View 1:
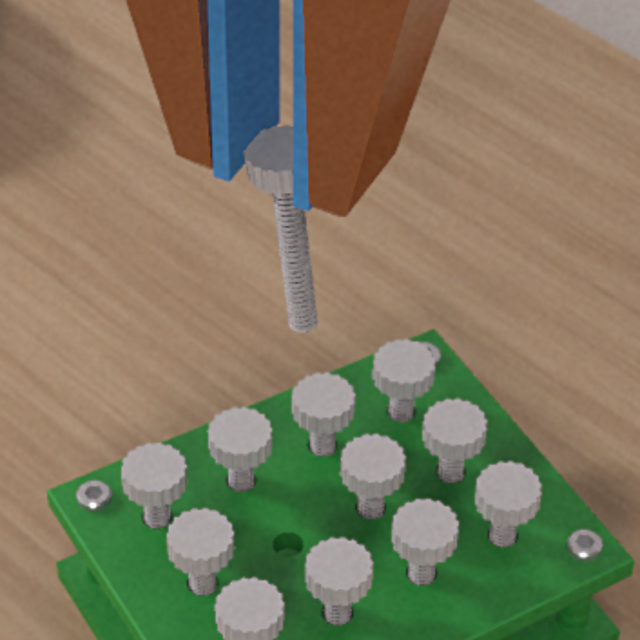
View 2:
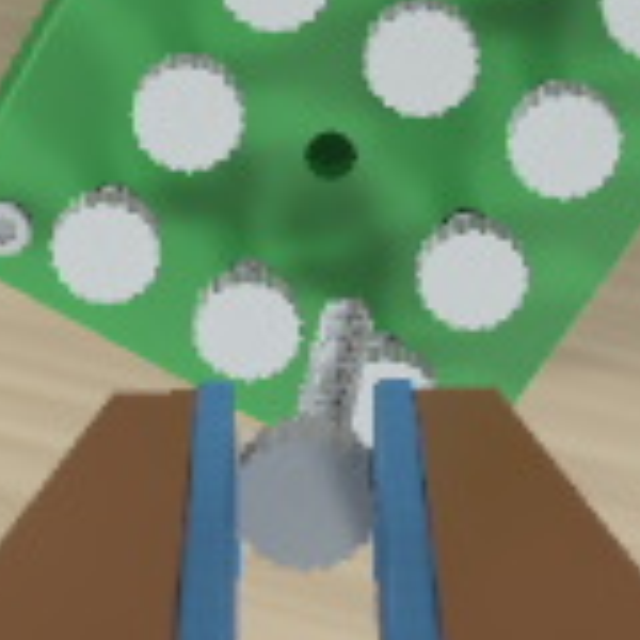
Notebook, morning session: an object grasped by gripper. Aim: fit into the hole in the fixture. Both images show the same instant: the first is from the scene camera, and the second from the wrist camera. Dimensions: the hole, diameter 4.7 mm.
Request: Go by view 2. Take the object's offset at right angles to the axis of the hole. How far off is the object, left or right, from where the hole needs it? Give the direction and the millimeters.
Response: 0.7 mm right
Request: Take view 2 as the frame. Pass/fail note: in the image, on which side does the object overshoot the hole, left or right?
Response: Right
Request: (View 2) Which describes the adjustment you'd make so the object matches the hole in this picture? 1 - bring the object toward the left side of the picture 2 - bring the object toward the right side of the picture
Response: 1
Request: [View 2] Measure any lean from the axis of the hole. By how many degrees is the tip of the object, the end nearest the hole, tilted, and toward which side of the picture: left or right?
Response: 6° to the right
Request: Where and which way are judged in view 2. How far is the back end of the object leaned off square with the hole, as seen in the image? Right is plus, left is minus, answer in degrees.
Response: -6°
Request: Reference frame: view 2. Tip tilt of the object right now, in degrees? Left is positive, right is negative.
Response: -6°
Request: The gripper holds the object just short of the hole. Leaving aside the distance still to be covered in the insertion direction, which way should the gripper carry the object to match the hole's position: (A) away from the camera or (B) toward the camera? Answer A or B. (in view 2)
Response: A
